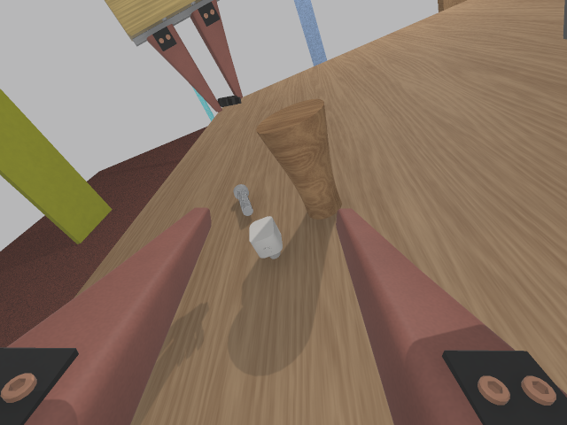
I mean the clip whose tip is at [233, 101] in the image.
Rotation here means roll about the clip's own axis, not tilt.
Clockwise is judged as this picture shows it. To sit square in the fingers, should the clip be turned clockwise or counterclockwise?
counterclockwise
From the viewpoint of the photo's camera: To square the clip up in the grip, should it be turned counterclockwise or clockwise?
counterclockwise
